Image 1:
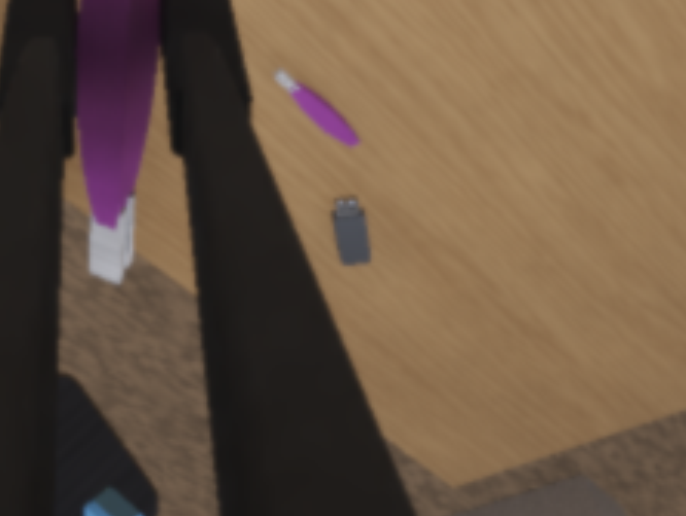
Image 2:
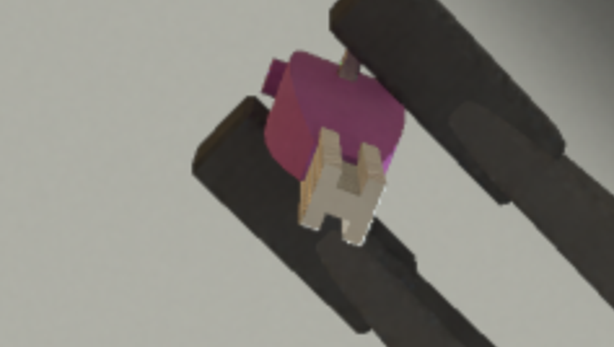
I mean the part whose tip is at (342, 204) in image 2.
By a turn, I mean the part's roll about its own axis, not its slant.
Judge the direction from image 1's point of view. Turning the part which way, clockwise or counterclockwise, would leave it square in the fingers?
counterclockwise
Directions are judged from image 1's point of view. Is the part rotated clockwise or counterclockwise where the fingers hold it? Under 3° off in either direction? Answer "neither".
clockwise
